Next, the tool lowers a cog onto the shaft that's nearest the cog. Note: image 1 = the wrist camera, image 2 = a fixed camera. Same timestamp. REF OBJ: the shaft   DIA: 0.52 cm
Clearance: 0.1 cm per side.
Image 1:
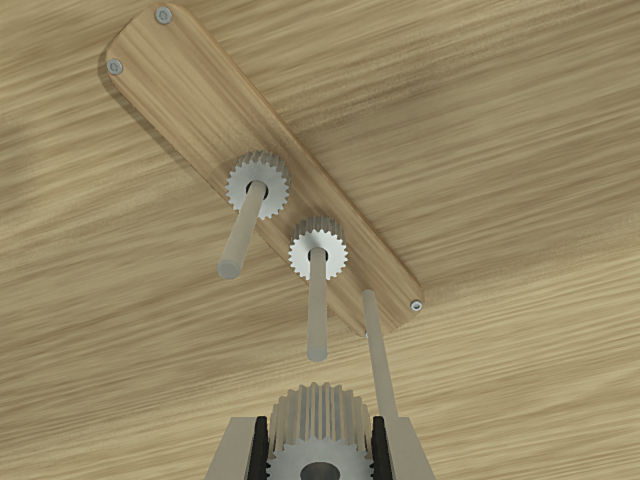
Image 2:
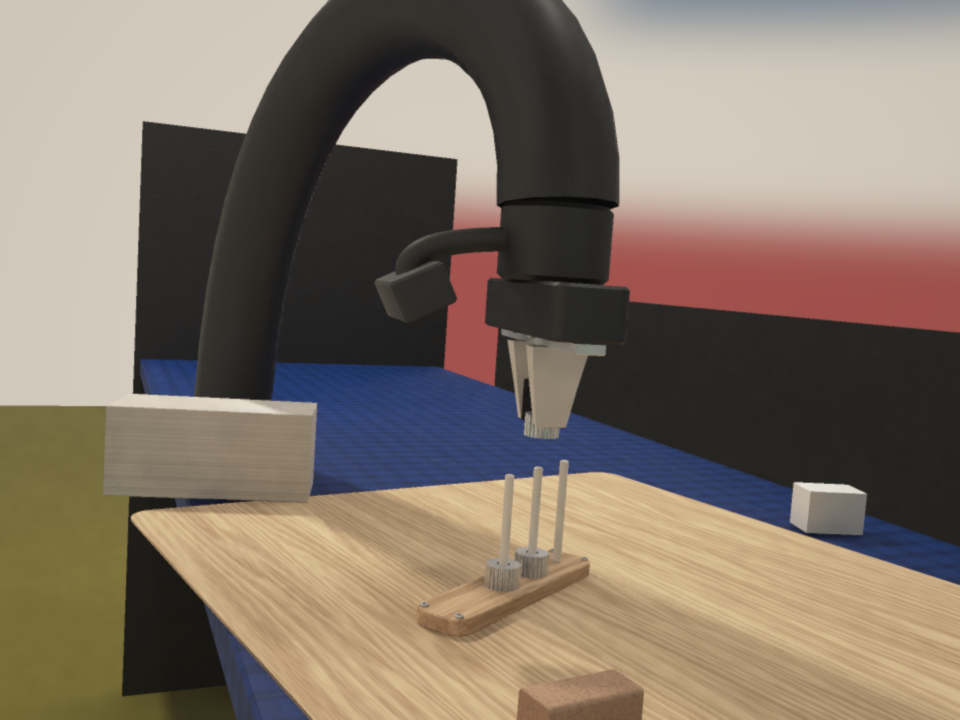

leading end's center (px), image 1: [320, 419]
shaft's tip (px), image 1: [317, 355]
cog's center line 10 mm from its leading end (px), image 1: [320, 462]
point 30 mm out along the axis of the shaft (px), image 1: [316, 466]
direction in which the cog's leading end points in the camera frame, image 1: [0.00, -0.44, 0.90]
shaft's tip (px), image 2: [538, 467]
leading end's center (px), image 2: [541, 435]
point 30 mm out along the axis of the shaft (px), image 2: [542, 416]
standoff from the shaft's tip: 19 mm
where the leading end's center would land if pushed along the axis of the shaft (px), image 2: [539, 467]
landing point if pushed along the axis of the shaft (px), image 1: [320, 357]

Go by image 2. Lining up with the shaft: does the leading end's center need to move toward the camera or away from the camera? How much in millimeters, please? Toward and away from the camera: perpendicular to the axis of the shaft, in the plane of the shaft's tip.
toward, 1 mm

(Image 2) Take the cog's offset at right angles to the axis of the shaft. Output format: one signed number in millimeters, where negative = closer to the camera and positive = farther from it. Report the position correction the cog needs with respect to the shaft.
-1
